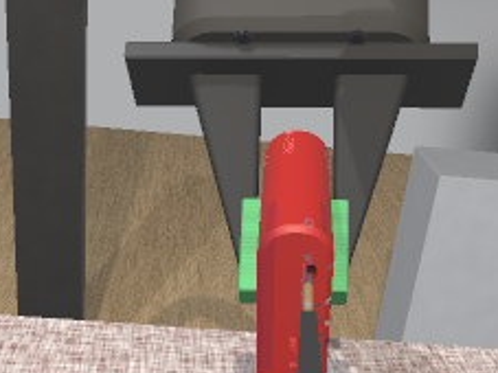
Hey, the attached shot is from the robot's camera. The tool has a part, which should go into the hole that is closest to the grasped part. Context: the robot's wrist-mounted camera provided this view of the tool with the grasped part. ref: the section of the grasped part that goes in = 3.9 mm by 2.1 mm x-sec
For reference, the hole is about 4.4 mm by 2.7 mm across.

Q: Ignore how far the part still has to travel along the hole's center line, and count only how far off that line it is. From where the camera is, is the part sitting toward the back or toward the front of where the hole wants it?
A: front
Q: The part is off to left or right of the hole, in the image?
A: Left
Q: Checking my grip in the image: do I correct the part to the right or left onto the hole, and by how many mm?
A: Right, 1 mm
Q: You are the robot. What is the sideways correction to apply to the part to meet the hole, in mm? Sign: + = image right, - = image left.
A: +1 mm
